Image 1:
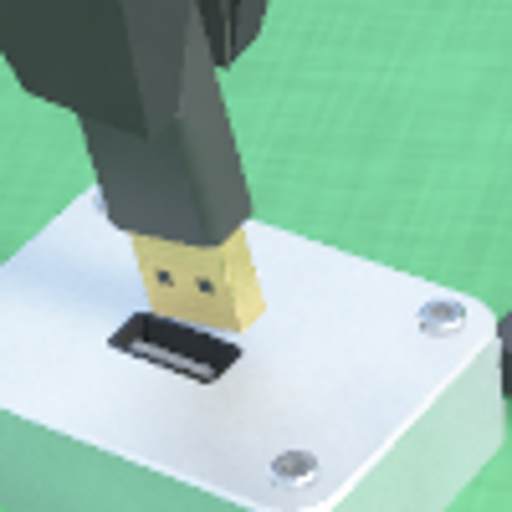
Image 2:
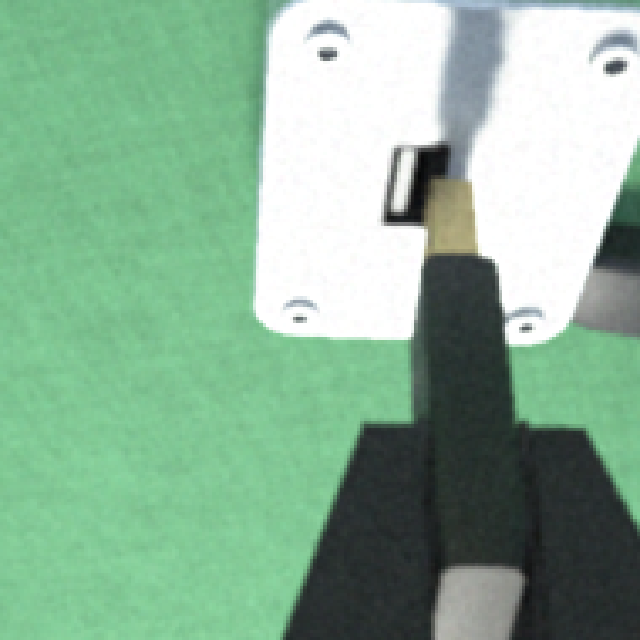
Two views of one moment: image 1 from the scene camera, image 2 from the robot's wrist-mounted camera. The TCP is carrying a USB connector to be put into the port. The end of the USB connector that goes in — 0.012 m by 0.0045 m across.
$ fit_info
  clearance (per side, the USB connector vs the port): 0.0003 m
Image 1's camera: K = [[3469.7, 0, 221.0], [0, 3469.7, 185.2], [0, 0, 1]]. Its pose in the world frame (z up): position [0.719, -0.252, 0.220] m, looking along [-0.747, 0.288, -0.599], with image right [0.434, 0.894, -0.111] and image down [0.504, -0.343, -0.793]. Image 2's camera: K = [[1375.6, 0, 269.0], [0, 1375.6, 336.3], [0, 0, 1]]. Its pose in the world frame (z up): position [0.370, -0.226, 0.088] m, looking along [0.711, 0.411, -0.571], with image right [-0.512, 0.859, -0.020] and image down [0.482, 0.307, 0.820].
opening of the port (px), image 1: (174, 347)
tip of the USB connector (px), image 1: (209, 312)
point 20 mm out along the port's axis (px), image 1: (150, 194)
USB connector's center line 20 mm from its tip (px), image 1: (163, 154)
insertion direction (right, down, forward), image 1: [0.11, 0.79, 0.60]
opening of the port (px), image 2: (411, 187)
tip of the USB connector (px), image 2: (446, 220)
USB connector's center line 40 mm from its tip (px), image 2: (470, 538)
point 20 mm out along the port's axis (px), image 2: (419, 344)
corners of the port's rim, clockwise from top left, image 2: (394, 145), (444, 147), (427, 226), (381, 224)
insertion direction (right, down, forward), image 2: [0.02, -0.82, 0.57]
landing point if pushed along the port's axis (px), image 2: (445, 202)
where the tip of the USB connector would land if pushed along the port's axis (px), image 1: (212, 332)

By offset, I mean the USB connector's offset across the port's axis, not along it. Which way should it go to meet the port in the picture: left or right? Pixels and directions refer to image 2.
Left

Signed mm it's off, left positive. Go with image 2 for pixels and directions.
-3 mm

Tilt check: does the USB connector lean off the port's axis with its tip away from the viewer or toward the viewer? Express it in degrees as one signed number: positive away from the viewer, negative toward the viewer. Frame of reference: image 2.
+8

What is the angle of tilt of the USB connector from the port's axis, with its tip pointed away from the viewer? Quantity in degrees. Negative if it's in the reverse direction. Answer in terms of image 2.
+8

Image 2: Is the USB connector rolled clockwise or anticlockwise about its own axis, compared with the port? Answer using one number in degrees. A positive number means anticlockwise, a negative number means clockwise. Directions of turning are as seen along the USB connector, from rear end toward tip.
+2

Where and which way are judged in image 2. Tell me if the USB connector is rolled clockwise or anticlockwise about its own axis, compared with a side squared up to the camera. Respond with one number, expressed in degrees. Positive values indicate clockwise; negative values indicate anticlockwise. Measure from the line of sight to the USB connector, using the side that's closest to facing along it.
+9

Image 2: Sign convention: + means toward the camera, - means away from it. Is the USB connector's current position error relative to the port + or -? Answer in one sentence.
The error is -.

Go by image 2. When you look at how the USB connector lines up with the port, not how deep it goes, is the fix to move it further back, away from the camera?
No

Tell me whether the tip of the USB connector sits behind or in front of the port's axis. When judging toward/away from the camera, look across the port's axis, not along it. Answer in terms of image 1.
behind

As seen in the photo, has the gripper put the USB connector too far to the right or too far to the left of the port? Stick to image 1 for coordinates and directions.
It has put it too far to the right.
